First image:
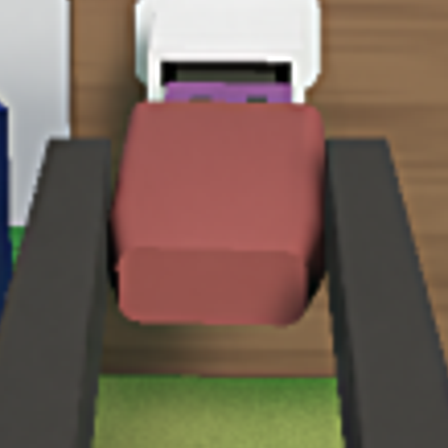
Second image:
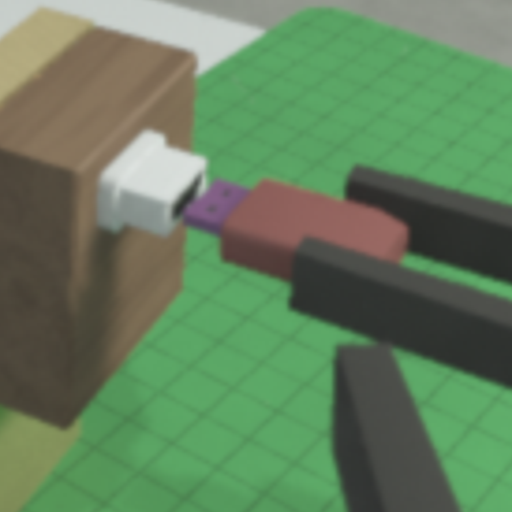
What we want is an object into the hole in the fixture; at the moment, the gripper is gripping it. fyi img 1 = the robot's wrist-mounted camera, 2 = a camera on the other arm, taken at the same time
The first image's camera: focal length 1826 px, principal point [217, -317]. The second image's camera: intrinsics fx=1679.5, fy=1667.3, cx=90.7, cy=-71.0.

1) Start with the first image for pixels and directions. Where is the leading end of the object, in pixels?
[230, 101]

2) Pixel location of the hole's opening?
[226, 81]

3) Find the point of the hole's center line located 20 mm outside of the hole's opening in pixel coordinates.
[225, 172]

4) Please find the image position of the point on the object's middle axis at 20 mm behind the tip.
[221, 189]

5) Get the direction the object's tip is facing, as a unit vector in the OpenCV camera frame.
[0.05, -0.22, 0.97]

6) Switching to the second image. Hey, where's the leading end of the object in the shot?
[198, 205]

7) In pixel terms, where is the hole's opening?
[186, 197]

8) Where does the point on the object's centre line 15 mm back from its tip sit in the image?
[271, 227]

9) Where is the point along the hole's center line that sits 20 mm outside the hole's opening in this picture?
[284, 227]

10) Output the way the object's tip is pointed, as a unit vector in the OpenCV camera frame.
[-0.86, -0.20, 0.46]

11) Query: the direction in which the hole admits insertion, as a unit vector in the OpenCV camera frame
[-0.88, -0.22, 0.42]

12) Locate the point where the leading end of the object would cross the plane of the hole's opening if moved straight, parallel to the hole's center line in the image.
[187, 201]

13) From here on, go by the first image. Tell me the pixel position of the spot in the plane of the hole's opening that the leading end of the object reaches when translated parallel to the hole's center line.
[230, 90]

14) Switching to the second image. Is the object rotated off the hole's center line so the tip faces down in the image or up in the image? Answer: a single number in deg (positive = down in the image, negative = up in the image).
0.3

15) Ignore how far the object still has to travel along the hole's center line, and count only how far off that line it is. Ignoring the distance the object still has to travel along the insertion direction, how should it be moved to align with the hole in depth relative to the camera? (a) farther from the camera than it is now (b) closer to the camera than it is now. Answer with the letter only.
b

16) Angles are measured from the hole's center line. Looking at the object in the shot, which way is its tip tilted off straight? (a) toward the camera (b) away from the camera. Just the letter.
b

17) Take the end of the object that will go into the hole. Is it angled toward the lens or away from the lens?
Away from the lens

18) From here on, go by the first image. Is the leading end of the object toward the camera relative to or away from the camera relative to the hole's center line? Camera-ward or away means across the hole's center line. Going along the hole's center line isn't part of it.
away

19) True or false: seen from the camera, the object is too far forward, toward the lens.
False
